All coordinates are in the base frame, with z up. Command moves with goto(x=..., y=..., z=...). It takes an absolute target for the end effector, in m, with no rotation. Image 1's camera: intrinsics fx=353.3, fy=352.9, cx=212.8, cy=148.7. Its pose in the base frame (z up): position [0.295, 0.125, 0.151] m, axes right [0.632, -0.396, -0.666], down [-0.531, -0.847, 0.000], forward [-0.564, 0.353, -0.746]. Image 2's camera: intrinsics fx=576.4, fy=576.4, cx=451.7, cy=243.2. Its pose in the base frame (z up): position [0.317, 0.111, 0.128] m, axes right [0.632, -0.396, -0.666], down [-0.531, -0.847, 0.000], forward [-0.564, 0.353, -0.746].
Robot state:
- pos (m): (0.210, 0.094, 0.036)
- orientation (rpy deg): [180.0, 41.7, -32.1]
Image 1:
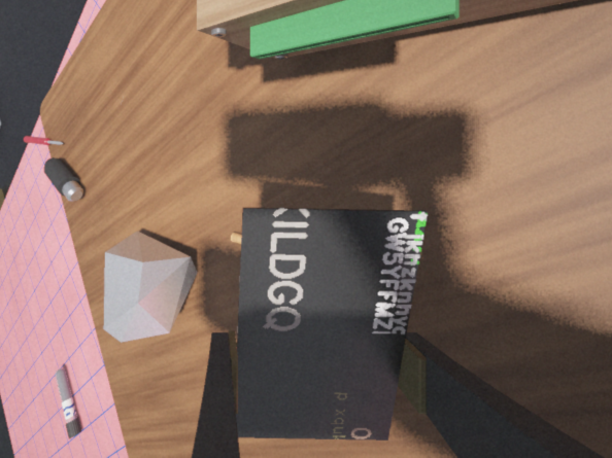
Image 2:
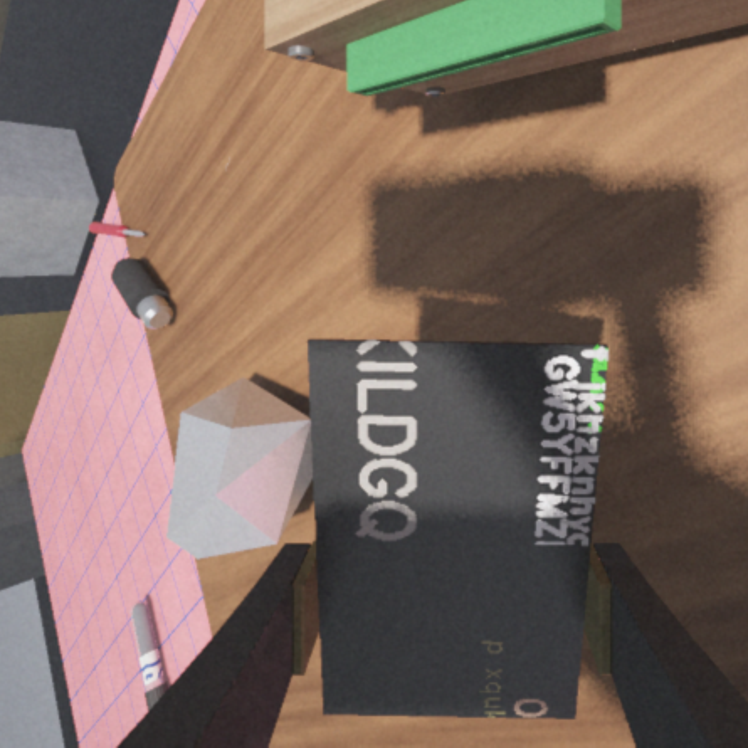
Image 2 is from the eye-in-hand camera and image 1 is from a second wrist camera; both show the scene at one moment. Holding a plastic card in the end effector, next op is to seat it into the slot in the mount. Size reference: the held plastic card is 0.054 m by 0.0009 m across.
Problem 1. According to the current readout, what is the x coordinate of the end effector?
0.210 m
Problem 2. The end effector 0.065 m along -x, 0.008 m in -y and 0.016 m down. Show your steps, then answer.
Now at (0.210, 0.094, 0.036)
Move by (-0.065, -0.008, -0.016)
x: 0.210 - 0.065 = 0.145
y: 0.094 - 0.008 = 0.086
z: 0.036 - 0.016 = 0.020
So: goto(x=0.145, y=0.086, z=0.020)
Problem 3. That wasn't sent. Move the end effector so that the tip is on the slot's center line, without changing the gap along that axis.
goto(x=0.210, y=0.094, z=0.036)
